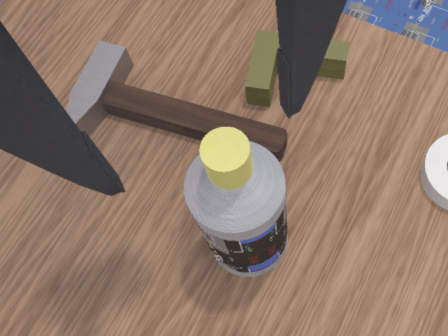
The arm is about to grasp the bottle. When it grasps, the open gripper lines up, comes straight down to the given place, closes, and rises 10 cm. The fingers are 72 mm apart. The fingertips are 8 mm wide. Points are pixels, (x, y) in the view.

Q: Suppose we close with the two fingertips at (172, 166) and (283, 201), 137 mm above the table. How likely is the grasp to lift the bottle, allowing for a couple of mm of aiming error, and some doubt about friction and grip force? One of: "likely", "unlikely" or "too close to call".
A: too close to call
